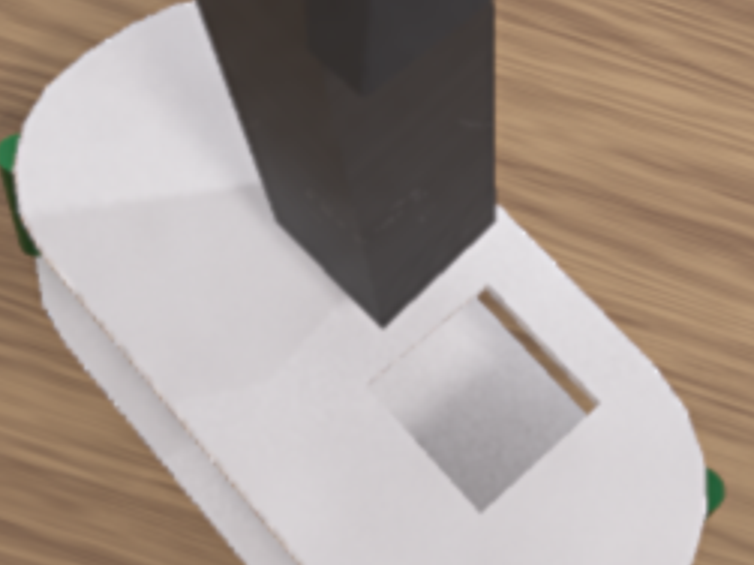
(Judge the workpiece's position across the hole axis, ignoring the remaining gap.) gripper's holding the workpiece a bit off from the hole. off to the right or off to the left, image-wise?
to the left

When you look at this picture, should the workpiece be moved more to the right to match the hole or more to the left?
right

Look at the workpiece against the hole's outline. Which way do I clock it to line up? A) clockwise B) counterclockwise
A

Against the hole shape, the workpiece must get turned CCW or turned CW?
CW

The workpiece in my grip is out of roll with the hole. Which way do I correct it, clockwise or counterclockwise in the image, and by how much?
Clockwise, by 2.0°.

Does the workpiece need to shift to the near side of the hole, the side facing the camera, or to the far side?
near

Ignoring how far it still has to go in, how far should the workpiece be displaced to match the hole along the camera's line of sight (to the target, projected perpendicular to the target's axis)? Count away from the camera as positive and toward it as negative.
-11.3 mm

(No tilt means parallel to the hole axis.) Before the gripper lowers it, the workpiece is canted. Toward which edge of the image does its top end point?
Left

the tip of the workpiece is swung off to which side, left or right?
right

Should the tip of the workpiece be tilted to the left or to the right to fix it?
The tip should be tilted to the left.

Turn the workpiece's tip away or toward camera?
toward

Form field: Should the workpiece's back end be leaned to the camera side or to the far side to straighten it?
The back end should be leaned 6.9° to the far side.

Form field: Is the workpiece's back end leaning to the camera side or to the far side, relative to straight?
The back end leans 6.9° to the camera side.
